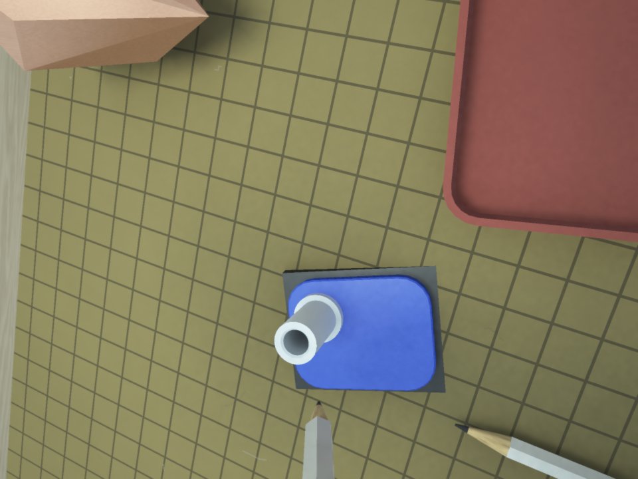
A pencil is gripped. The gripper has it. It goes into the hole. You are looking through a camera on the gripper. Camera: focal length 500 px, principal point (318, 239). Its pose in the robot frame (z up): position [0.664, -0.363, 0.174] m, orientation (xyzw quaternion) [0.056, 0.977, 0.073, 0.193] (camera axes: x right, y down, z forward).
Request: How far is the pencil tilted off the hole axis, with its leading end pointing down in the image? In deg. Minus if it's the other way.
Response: 4
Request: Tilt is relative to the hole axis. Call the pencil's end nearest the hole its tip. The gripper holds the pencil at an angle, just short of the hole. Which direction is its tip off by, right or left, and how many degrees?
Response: Left, 16 degrees
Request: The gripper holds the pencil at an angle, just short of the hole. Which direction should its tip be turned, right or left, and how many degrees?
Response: Right, 16 degrees
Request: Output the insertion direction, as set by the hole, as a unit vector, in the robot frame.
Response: [0.09, 0.00, -1.00]
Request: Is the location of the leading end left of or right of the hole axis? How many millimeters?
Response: 9 mm right
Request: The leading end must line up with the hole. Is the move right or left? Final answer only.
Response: left
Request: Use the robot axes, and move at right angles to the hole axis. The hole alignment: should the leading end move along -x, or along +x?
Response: +x
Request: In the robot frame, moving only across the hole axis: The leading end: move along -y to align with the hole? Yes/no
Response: yes
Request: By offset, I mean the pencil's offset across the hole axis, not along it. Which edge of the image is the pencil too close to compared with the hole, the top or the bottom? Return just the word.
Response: bottom
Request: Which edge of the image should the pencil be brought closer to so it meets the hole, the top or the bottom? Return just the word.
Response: top
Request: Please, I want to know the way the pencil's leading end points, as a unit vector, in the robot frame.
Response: [0.38, 0.03, -0.93]
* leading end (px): (318, 402)
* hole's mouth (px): (295, 343)
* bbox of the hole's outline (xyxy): [282, 330, 308, 356]
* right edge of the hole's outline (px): (308, 344)
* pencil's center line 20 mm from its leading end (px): (318, 432)
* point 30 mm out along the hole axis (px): (258, 383)
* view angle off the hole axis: 28°
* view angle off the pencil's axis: 23°
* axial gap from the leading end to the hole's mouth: 3 mm
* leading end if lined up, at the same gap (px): (292, 346)
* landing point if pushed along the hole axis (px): (321, 397)
